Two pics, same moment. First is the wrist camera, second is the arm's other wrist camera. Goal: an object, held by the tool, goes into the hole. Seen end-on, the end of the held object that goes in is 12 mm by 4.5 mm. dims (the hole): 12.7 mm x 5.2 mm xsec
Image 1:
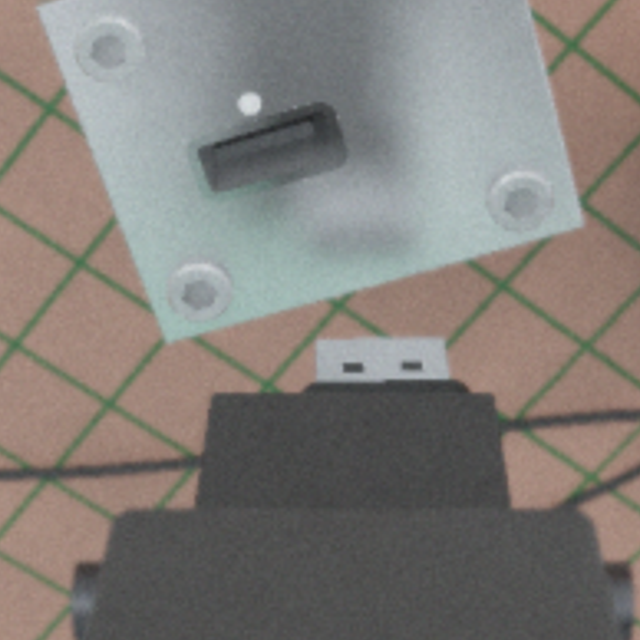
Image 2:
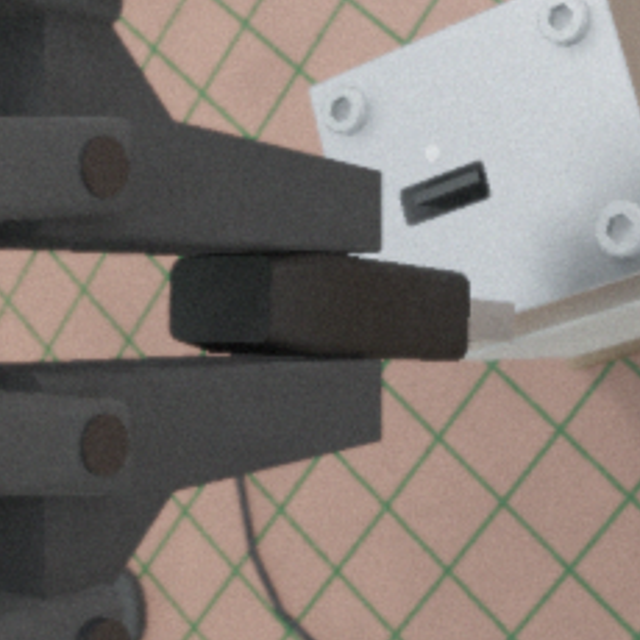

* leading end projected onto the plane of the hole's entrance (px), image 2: [515, 322]
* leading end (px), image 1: [379, 358]
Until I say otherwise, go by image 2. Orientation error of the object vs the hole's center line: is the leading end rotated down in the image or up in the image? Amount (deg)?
down, 2°
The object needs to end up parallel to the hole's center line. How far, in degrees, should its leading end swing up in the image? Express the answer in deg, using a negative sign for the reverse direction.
2
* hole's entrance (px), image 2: [444, 193]
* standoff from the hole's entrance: 12.0 mm
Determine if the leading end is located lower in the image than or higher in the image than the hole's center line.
lower
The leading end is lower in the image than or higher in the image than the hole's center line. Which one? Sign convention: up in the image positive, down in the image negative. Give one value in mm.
-14.8
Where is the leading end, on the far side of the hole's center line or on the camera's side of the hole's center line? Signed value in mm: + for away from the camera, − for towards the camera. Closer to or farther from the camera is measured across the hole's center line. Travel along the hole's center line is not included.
-11.6
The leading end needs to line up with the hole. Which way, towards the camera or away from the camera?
away
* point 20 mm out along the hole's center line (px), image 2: [358, 178]
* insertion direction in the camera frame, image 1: [-0.06, -0.48, 0.88]
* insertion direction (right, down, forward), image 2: [0.59, 0.02, 0.81]
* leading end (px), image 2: [468, 321]
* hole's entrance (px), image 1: [267, 153]
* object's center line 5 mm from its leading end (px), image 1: [382, 384]
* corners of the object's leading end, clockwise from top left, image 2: [424, 301], [515, 301], [514, 341], [423, 340]
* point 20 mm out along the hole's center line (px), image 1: [270, 247]
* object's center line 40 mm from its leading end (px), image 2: [246, 301]
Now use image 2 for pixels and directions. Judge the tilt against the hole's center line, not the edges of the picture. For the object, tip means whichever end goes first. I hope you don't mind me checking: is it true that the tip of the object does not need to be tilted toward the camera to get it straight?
Yes
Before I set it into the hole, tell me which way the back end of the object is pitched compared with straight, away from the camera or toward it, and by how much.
Away from the camera by 2°
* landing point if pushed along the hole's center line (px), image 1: [370, 297]
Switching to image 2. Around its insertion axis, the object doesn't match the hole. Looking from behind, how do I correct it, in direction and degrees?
Counter-clockwise by 16°
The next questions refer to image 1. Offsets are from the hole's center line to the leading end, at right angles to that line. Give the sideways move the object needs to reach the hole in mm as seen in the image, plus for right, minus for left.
-8.6 mm
